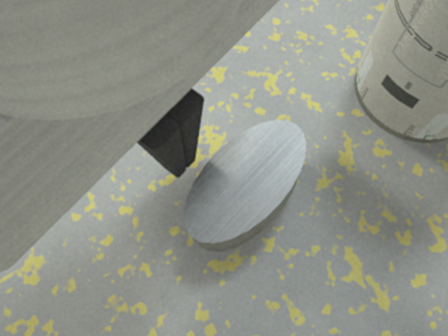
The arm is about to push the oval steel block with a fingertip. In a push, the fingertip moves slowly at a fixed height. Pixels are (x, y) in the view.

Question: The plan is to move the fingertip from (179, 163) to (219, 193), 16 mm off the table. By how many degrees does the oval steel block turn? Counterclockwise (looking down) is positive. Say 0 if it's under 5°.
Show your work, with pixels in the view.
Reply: In the view, it goes mostly right.
The center of mass is at (247, 186).
The push's line passes below the center of mass.
Pushing right, below the center of mass, turns it counterclockwise.
Answer: 15
